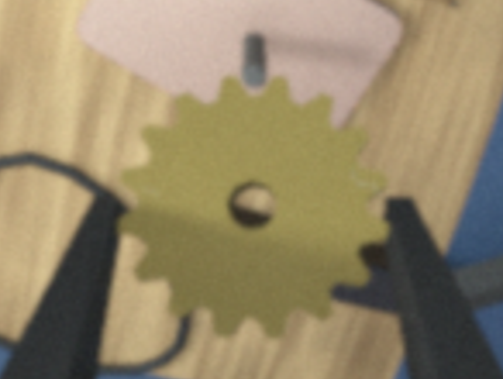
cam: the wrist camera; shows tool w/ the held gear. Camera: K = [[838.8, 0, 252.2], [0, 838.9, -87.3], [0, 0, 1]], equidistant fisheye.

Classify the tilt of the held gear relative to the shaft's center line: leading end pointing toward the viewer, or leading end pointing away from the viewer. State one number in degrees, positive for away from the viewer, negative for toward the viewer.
+34

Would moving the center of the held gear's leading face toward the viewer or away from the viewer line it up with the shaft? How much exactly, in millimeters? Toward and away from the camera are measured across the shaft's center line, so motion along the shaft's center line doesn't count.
0.0 mm
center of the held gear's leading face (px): x=255, y=210
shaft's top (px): x=254, y=78
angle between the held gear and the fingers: 41 degrees

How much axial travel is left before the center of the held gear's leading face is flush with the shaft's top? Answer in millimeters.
Unclear from this far: about 66 to 90 mm. A closer look would settle it.
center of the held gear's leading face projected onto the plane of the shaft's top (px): x=254, y=78
